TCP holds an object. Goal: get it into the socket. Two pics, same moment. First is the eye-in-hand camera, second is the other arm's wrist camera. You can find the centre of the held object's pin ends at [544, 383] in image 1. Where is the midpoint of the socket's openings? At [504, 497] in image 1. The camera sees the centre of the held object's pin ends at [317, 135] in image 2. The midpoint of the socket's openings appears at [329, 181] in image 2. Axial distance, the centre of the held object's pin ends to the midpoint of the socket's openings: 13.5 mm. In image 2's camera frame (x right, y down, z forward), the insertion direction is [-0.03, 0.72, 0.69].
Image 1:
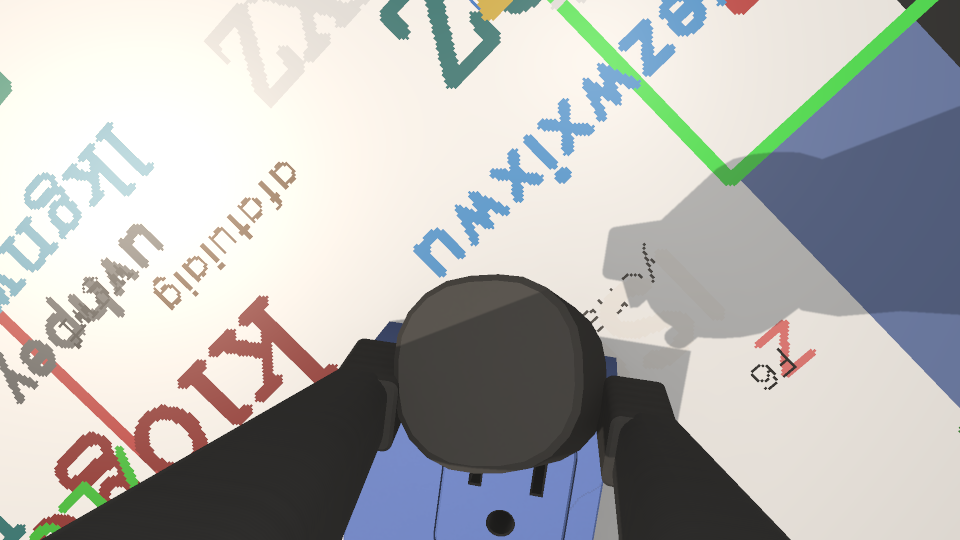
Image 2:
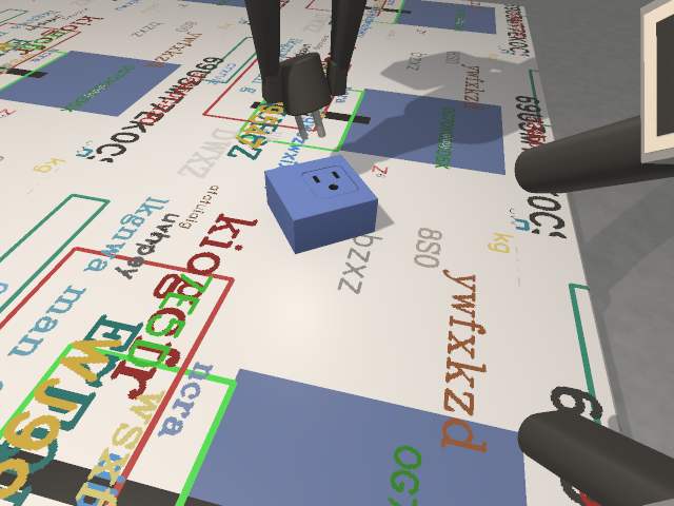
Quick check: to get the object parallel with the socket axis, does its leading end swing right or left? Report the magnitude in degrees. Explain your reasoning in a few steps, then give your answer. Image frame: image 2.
Leading end at [317, 135]
30 mm back along its center line: [302, 86]
If it were straight, that would be at [317, 88]
The difference has a component of 15.1 px left
At about 1.73 px/mm, that's 15.1 / 1.73 = 8.7 mm
Its rear end leans asin(8.7 / 30) = 17° that way, so its leading end points right
Answer: 17 degrees left
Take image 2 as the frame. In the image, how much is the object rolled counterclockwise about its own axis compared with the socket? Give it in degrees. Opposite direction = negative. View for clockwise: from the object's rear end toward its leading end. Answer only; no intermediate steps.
12
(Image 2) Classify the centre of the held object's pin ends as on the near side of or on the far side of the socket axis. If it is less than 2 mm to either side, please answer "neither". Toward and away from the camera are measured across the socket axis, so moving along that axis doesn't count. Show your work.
Image 2: leading end at [317, 135], socket at [329, 181]
Image 1: leading end at [544, 383], socket at [504, 497]
Let g be the gap along the axis, d the offset away from image 2's camera, and s the offset to the right in image 2
s ≈ -7.6 mm
In image 2 it looks 27.8 mm out along the axis: 0.82 g + 0.57 d + 0.01 s = 27.8
In image 1 it looks -21.5 mm out along the axis: 0.43 g - 0.85 d + 0.3 s = -21.5
Solving: g = 13.5 mm, d = 29.5 mm
Answer: Far side
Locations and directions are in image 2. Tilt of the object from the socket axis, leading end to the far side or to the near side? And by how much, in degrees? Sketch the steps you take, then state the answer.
If it were straight, the object would be seen about 61° from end-on
It's seen about 75° from end-on
Its rear end leans 75 - 61 = 14° to the far side, so its leading end points to the near side
Answer: 14 degrees to the near side
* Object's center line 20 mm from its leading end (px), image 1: [522, 379]
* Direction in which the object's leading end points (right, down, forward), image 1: [0.25, 0.14, 0.96]
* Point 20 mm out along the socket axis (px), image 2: [330, 152]
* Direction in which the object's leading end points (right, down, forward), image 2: [0.27, 0.83, 0.49]
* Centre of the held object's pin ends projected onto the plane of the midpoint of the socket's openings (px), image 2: [317, 154]
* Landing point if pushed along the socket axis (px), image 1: [548, 361]
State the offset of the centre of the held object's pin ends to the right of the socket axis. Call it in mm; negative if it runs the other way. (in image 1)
3.2
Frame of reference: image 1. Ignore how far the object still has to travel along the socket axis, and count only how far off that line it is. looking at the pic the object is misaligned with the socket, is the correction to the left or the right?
to the left
